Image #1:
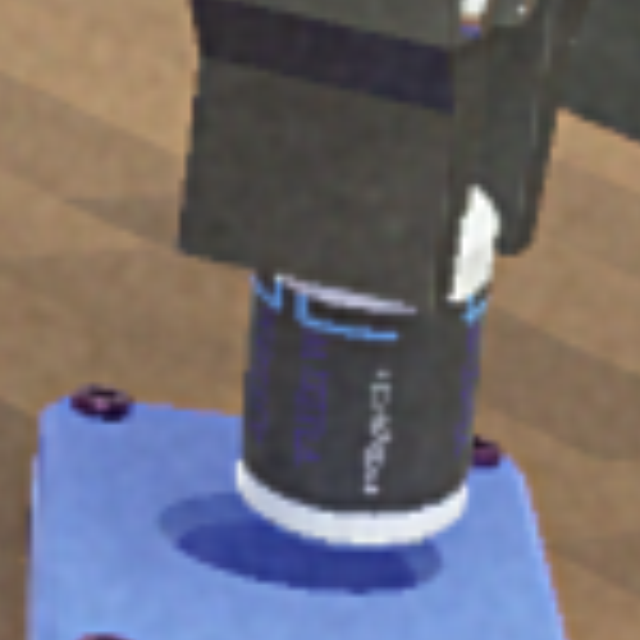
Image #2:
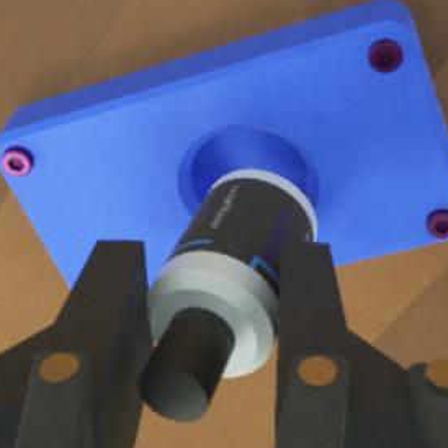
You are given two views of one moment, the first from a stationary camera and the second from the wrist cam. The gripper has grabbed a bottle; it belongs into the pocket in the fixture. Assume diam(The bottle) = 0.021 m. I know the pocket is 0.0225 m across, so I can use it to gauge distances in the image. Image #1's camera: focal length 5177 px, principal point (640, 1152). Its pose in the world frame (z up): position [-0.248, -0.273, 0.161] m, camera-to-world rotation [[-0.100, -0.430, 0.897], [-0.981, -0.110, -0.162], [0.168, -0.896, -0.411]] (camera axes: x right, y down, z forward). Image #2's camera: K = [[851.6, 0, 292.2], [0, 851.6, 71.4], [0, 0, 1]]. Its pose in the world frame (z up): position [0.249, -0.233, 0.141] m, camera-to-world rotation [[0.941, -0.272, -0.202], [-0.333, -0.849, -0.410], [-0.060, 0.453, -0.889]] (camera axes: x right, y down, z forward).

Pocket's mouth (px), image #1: (301, 542)
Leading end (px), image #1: (350, 504)
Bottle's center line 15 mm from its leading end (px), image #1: (363, 358)
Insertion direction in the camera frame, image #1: [-0.17, 0.90, 0.41]
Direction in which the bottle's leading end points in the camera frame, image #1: [-0.11, 0.80, 0.58]
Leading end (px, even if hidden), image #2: (263, 212)
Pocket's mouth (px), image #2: (248, 186)
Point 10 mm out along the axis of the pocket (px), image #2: (242, 218)
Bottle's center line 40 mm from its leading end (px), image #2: (182, 375)
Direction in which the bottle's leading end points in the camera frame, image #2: [0.26, -0.44, 0.86]
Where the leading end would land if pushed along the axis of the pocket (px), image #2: (265, 201)
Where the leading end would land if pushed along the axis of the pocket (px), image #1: (344, 541)
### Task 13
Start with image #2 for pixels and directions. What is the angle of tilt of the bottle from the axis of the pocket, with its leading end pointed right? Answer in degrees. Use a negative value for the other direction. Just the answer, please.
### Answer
12
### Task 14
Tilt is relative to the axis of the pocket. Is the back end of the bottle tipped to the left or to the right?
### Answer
left
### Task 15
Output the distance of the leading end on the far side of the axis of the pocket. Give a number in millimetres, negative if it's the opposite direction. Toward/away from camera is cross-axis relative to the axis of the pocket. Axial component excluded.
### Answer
3
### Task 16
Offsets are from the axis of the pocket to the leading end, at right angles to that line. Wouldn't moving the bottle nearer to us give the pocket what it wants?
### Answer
Yes
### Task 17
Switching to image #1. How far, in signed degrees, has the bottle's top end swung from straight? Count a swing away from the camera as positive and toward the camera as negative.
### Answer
-11°
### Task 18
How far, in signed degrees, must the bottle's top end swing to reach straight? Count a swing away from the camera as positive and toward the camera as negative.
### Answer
+11°
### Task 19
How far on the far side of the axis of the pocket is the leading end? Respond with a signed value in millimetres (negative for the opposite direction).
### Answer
2
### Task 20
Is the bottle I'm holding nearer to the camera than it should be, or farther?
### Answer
It's farther than it should be.
